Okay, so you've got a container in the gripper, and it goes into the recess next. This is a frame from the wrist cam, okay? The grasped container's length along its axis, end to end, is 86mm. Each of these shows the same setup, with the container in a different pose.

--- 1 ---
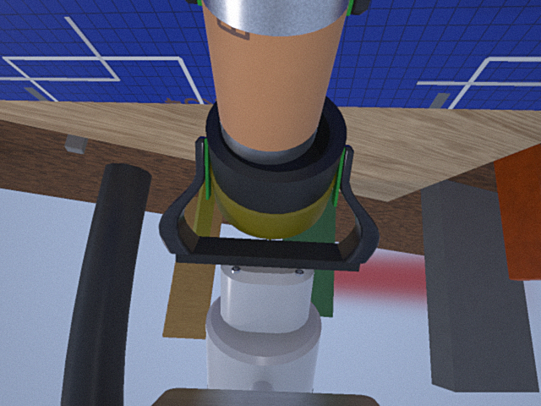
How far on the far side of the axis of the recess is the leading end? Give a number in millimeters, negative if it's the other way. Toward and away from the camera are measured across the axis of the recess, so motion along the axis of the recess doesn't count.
-4
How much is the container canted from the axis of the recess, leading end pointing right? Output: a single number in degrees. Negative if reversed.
0

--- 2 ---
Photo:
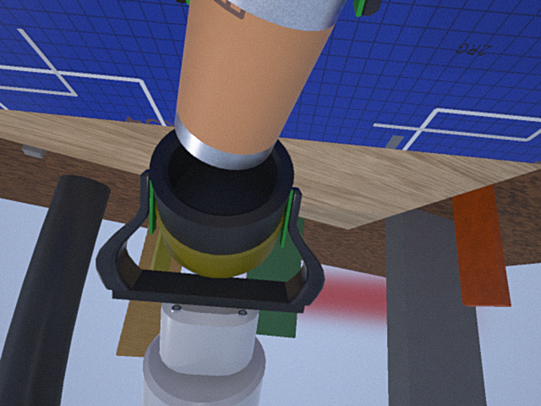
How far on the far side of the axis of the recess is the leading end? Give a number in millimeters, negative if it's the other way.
6
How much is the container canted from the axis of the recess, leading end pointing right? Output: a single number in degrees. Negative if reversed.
-11

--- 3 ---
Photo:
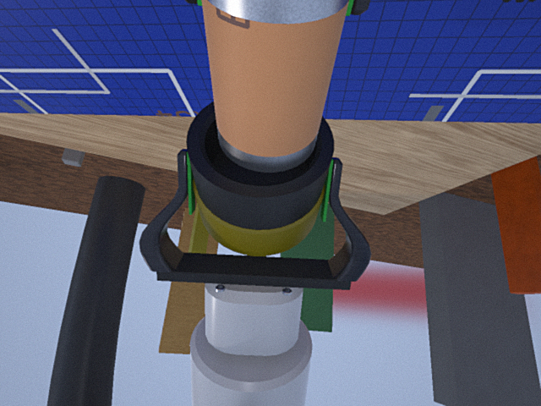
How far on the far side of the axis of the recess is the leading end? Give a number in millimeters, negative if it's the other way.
-1
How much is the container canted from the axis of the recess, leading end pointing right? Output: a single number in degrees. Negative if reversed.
0

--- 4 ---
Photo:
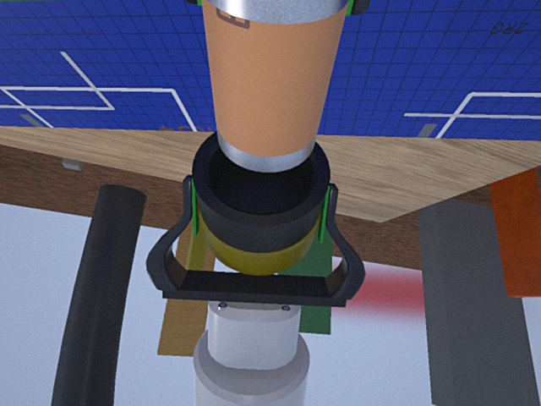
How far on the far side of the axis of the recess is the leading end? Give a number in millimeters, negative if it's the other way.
4
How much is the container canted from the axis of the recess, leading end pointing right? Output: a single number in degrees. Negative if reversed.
0

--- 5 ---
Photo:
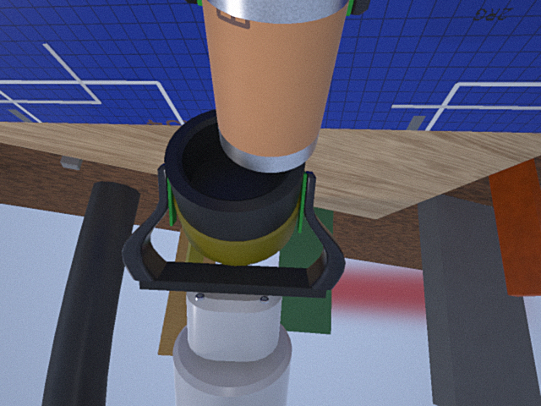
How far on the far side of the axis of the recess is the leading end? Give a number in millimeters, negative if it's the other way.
-1
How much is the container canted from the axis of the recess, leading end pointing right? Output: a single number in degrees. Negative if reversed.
0

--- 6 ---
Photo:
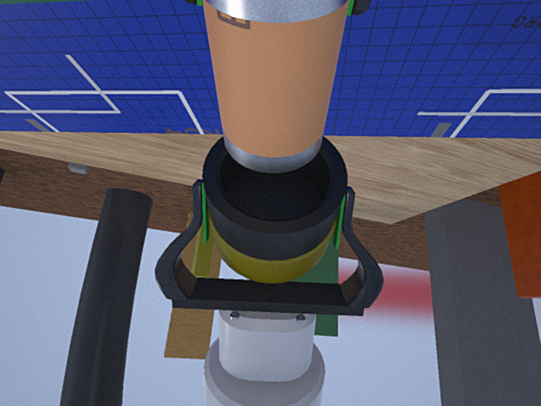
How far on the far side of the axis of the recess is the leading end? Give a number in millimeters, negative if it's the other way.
9
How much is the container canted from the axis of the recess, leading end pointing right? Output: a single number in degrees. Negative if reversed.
1

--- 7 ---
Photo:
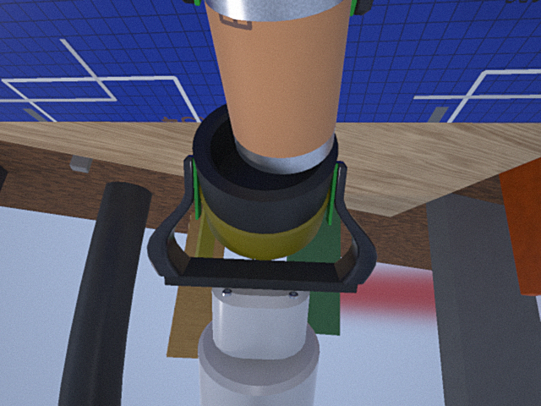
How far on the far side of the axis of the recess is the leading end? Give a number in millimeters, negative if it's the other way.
-2
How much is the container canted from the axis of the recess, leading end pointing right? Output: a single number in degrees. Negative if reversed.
5
